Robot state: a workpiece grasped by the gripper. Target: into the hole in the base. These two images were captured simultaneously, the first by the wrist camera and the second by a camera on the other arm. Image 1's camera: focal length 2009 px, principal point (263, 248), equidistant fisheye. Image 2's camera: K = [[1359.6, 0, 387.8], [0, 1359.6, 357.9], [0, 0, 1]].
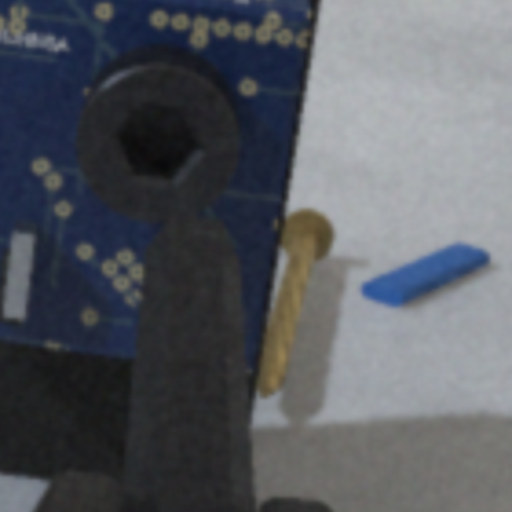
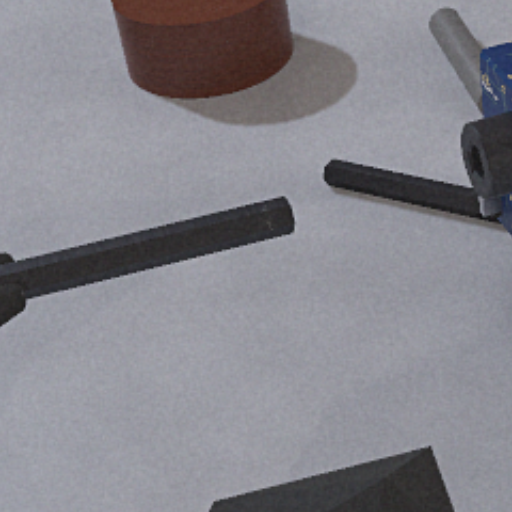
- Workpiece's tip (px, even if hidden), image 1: (192, 254)
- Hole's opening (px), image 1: (157, 145)
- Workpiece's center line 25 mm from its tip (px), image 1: (190, 354)
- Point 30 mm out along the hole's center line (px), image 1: (148, 234)
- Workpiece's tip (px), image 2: (290, 214)
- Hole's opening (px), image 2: (475, 162)
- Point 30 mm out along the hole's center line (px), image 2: (338, 200)
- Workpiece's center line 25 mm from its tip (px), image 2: (167, 244)
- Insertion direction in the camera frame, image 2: [0.94, -0.29, 0.21]
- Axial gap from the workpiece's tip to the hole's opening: 41.0 mm
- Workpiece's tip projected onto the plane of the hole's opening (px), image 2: (481, 160)
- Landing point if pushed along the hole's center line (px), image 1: (195, 128)
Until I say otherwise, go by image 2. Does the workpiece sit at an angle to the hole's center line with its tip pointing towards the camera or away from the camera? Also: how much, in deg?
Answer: 1° away
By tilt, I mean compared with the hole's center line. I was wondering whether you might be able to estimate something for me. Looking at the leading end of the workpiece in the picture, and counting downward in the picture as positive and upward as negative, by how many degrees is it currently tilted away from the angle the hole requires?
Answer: +2°
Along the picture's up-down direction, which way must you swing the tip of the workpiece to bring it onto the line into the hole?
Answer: Upward
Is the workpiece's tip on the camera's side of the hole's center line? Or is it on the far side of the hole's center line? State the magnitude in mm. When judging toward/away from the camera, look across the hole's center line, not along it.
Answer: 4.2 mm to the camera's side
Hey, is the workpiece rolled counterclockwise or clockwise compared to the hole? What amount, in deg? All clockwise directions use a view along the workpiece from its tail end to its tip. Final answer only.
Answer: 1° counterclockwise
